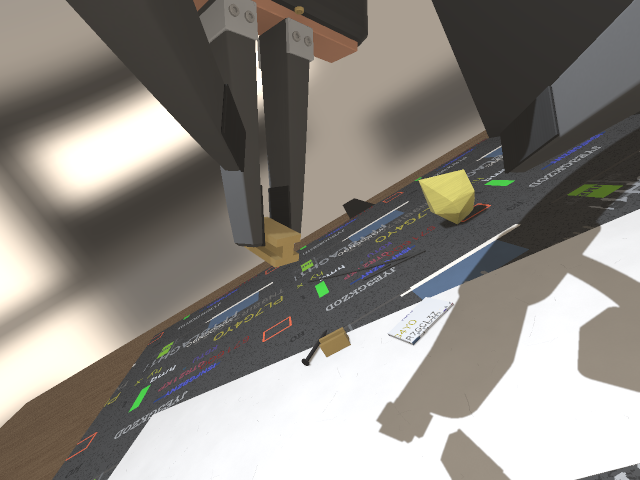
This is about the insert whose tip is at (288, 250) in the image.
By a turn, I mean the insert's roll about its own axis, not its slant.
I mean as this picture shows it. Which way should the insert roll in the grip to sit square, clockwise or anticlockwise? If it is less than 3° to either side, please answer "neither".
Clockwise

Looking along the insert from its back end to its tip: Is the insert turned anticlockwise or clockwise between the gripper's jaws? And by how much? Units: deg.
Clockwise, 6°
